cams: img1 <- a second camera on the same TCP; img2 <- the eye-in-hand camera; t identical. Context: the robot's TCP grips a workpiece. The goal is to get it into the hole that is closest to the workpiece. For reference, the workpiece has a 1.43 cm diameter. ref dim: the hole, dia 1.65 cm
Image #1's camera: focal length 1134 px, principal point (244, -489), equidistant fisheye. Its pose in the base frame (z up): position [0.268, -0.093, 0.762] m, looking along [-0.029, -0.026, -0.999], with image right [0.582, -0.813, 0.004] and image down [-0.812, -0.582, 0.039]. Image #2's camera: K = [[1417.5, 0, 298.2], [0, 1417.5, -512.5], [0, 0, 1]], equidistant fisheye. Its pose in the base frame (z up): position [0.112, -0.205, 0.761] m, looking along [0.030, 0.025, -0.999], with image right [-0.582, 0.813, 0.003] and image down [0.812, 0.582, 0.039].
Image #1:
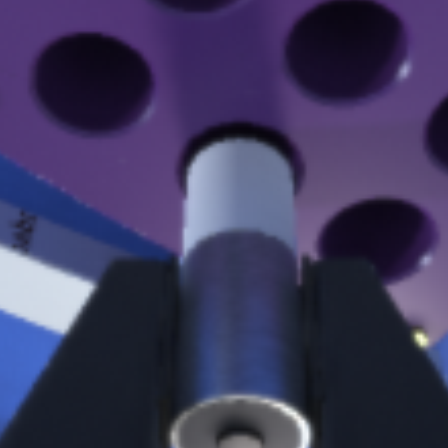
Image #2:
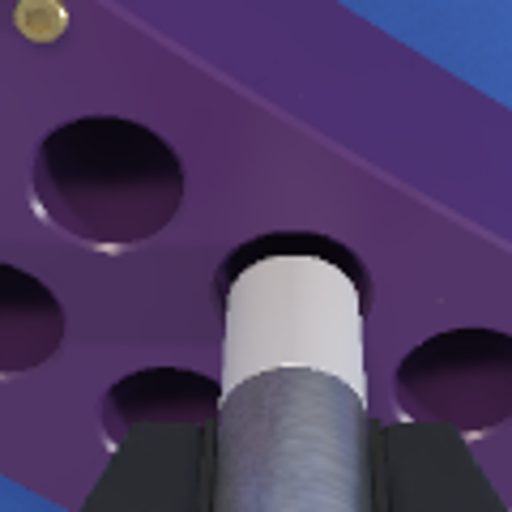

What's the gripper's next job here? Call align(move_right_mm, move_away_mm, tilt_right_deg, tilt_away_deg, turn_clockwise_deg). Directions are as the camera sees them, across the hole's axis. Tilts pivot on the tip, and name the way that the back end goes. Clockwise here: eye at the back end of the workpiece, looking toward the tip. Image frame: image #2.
align(-0.1, -0.2, 0, 0, 0)
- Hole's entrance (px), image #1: (240, 172)
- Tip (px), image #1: (239, 178)
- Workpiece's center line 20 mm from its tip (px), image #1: (239, 267)
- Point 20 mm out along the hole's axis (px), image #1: (240, 259)
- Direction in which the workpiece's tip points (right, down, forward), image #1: [0.00, -0.04, 1.00]
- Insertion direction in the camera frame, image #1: [0.00, -0.04, 1.00]
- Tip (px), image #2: (293, 304)
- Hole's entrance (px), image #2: (292, 294)
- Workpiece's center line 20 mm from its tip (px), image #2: (293, 415)
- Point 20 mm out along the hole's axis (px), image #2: (292, 403)
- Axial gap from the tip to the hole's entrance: 1.8 mm
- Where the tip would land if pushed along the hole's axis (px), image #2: (293, 295)
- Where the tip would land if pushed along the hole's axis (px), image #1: (239, 171)

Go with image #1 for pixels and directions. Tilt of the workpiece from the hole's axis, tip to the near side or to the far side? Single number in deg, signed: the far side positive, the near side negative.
0

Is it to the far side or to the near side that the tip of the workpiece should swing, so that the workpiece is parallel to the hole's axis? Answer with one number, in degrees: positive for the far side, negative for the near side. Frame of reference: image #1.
0
